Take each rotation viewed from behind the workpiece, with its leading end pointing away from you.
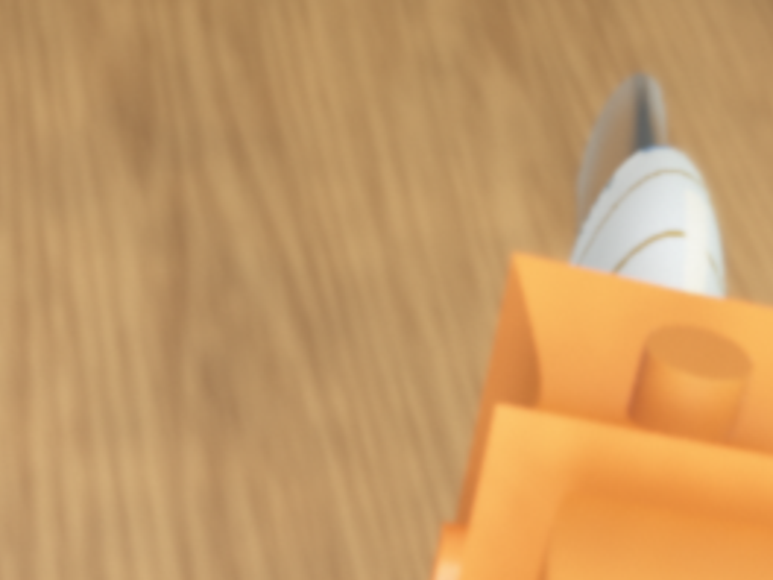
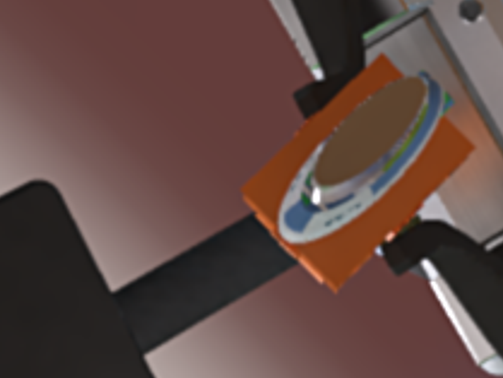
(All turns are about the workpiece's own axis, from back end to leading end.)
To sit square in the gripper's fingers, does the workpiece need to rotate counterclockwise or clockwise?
Counterclockwise
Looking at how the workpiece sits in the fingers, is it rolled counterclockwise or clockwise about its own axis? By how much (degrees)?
Clockwise, 14°
